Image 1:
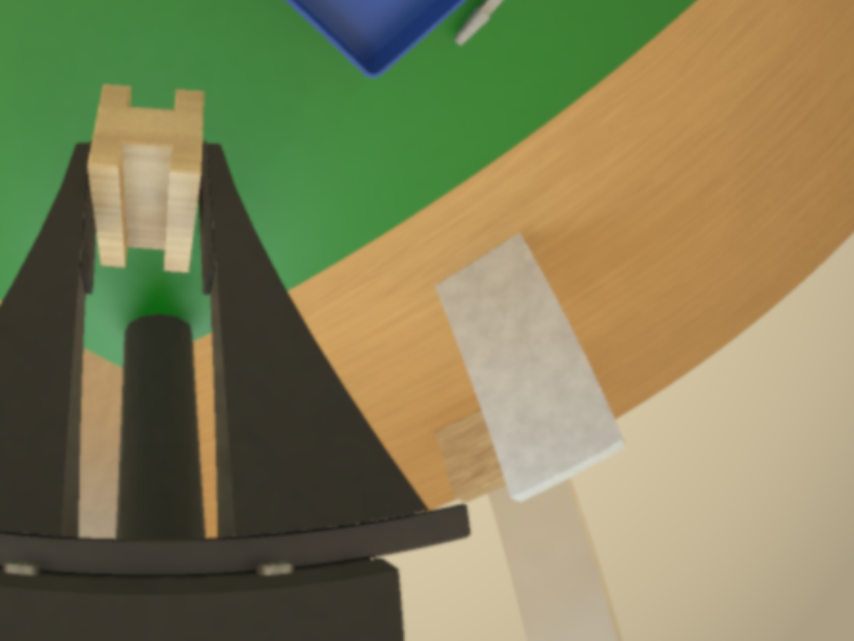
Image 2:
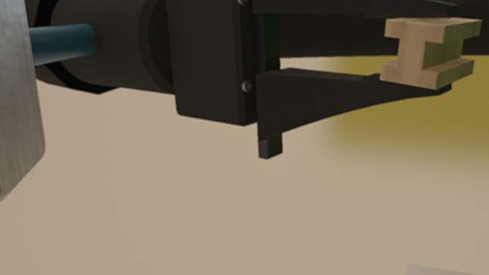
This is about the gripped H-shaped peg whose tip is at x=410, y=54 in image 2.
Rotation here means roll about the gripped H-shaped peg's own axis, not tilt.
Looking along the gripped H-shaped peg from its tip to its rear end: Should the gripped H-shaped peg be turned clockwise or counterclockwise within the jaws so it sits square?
Counterclockwise
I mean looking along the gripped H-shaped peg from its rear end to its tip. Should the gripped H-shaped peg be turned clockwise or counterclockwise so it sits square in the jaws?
Clockwise
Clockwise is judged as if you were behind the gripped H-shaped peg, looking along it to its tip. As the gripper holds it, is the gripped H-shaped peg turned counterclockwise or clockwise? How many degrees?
Counterclockwise, 4.9°
